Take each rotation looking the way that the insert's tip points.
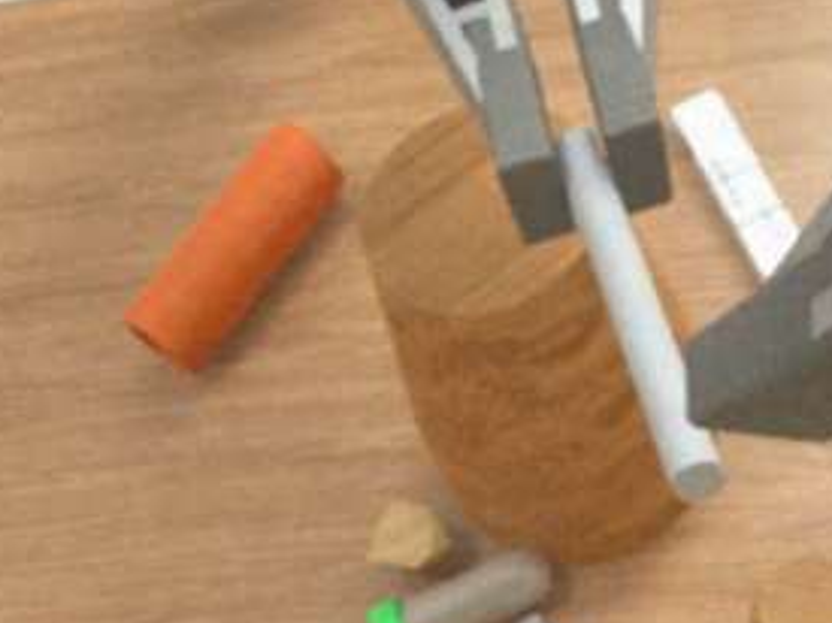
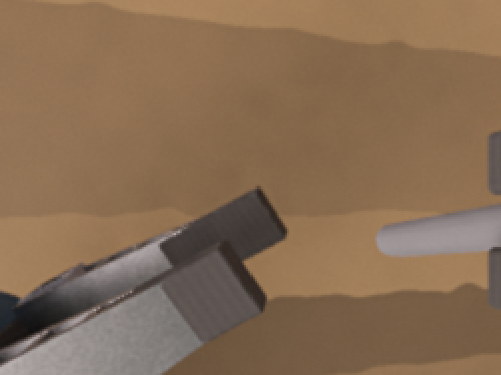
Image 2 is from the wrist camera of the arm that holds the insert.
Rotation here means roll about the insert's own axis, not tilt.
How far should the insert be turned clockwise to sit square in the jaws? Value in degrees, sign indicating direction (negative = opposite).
-7

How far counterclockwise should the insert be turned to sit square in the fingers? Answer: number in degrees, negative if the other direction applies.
+7
